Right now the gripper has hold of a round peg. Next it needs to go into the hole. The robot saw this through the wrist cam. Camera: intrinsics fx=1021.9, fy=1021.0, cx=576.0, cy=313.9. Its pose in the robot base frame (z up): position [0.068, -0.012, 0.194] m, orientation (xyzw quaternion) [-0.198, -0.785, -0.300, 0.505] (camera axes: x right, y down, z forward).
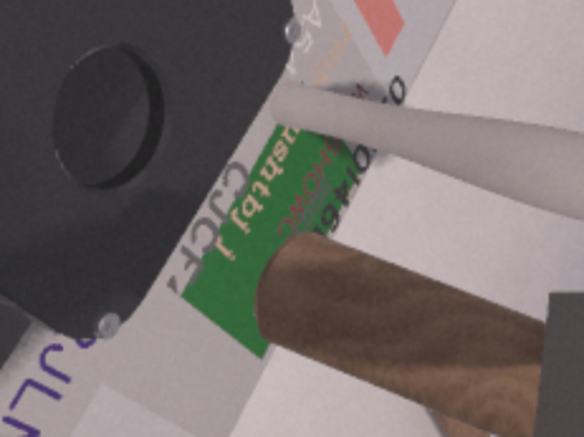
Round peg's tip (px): (281, 282)
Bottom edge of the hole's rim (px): (95, 189)
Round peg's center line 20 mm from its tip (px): (392, 327)
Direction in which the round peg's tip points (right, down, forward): [-0.92, -0.35, 0.19]
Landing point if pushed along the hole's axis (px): (110, 228)
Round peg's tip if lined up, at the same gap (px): (292, 169)
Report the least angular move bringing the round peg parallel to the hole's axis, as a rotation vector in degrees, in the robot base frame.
[8, 2, 0]
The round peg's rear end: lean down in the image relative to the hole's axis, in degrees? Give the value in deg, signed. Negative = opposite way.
4.4
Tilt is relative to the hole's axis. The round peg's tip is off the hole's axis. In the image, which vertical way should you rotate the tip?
Down
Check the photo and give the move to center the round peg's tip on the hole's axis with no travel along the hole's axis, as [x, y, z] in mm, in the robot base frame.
[-8.3, -16.4, 0.0]
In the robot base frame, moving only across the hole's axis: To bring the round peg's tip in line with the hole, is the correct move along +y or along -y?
-y
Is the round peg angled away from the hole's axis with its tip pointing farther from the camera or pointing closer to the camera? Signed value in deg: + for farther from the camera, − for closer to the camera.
-7.2
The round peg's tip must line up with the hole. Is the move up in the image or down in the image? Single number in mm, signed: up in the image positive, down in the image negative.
17.5
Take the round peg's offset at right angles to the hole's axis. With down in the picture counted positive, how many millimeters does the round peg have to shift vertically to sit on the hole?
-17.5 mm
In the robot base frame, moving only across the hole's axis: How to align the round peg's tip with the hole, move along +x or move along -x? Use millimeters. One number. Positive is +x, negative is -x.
-8.3
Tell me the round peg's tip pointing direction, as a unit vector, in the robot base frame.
[0.03, -0.14, -0.99]
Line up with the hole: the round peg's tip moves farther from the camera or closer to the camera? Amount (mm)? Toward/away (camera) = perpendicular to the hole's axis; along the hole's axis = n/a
5.6 mm closer
